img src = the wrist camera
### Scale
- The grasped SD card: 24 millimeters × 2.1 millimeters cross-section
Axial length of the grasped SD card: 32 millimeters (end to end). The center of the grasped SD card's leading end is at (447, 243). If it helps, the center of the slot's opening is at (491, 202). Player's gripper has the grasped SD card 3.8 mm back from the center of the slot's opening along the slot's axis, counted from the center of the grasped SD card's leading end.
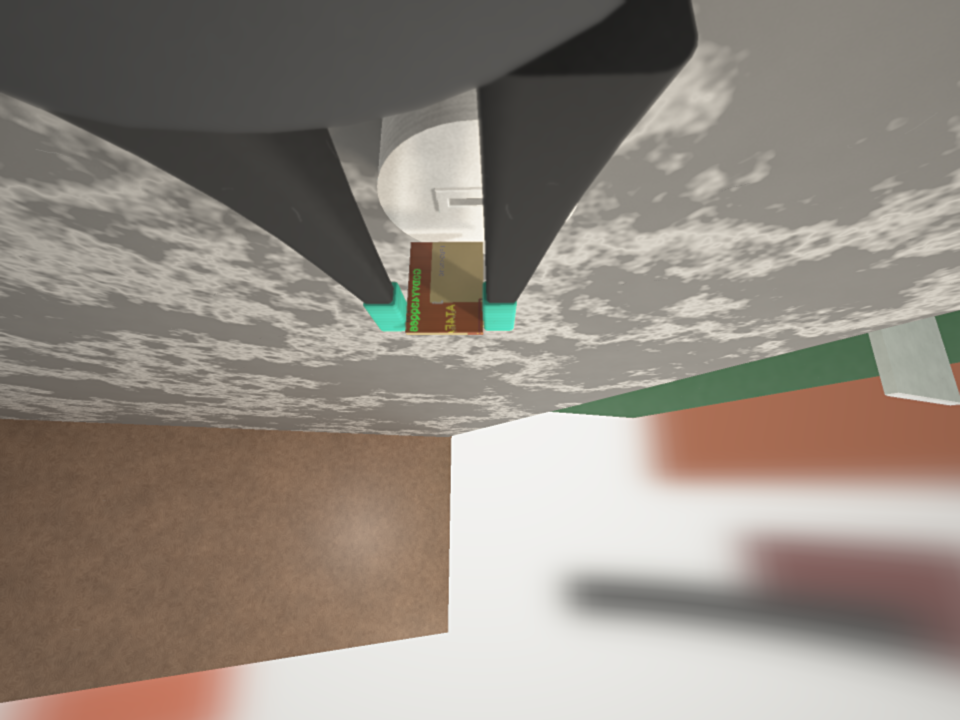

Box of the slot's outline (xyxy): [448, 197, 535, 206]
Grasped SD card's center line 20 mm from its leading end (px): (445, 298)
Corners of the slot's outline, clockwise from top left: (448, 199), (535, 197), (533, 205), (449, 206)
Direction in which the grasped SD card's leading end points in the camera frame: [0.01, -0.96, 0.29]
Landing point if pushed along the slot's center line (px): (447, 233)
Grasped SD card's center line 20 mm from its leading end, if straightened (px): (446, 298)
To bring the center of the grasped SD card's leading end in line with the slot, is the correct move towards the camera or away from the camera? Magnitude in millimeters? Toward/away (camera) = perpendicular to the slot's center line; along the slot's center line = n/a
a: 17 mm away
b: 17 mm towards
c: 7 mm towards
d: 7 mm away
b
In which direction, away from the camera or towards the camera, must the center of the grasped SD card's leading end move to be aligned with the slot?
Towards
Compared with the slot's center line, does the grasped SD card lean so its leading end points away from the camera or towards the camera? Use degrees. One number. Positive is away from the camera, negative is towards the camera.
+1
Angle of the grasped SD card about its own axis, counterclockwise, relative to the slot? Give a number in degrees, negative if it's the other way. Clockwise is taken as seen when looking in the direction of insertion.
0
